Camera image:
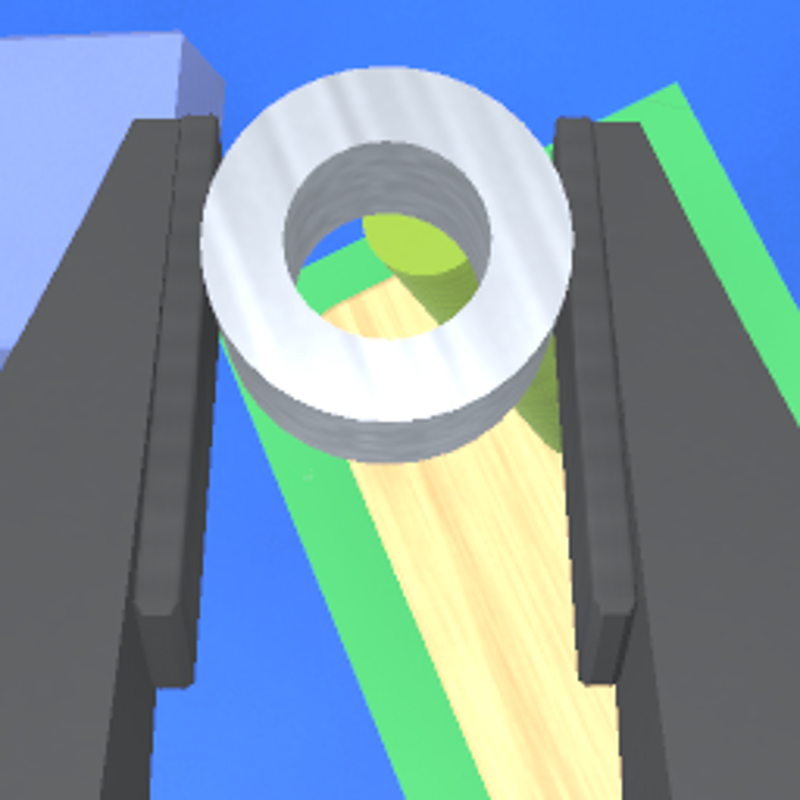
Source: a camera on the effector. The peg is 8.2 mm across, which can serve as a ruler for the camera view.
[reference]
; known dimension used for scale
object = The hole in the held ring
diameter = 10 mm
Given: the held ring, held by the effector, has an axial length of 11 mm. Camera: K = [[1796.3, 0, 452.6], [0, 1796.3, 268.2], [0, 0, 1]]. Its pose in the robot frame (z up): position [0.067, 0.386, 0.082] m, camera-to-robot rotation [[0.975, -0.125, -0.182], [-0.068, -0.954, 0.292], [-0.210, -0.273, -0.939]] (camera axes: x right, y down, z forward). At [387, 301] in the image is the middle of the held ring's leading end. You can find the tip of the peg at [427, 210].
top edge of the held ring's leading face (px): [389, 146]
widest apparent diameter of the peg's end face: 134 px
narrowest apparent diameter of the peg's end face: 124 px
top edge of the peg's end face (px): [427, 147]
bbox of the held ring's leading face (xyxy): [221, 146, 552, 465]
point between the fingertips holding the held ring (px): [387, 162]
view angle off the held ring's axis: 16 degrees
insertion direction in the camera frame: [0.21, 0.27, 0.94]
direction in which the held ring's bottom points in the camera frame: [-0.04, 0.29, 0.96]
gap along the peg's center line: 10.6 mm
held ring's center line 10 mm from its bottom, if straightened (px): [337, 249]
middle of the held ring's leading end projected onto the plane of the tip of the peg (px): [430, 347]
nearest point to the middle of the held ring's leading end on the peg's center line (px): [384, 152]
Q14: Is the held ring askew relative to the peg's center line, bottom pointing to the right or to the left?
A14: left
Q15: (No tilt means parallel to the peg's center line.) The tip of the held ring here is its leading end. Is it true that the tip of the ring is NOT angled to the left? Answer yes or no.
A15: no
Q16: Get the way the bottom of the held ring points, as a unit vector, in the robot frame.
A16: [-0.24, 0.01, -0.97]
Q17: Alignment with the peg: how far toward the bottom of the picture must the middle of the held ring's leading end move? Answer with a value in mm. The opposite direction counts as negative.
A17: -8.6
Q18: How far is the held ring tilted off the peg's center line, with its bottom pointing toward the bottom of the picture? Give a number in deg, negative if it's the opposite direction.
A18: 1
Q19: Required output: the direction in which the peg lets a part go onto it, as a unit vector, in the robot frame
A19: [0.00, 0.00, -1.00]
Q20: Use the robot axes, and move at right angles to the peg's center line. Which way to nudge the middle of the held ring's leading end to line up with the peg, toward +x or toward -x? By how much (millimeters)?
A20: 0.3 mm +x
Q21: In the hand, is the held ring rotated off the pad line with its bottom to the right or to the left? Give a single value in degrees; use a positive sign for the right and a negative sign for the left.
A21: 0
